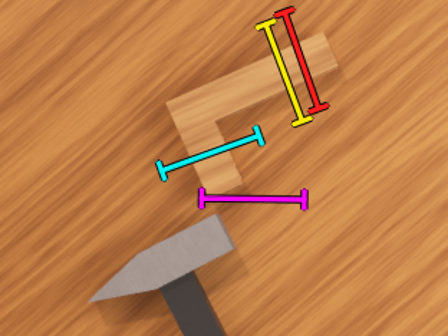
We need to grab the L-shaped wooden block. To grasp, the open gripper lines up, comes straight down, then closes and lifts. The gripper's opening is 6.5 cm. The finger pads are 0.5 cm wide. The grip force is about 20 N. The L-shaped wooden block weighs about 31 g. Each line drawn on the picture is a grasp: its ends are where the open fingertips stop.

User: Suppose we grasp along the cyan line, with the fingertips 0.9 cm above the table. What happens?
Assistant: It's held firmly, and lifts cleanly.
